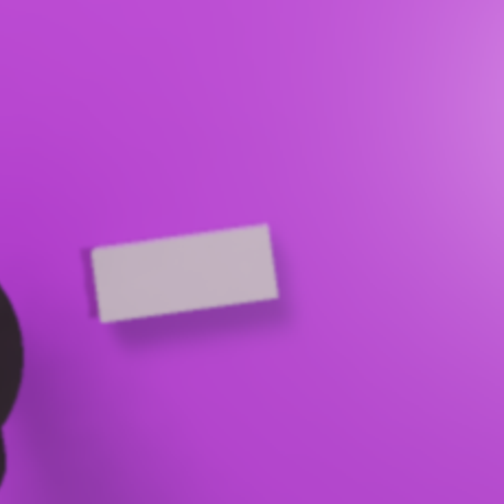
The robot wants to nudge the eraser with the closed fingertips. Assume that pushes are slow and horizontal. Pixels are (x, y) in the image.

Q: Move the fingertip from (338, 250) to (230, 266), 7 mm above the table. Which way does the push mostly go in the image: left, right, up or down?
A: left

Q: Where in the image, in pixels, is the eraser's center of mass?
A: (185, 272)

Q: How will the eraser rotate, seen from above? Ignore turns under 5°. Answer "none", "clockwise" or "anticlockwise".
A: none
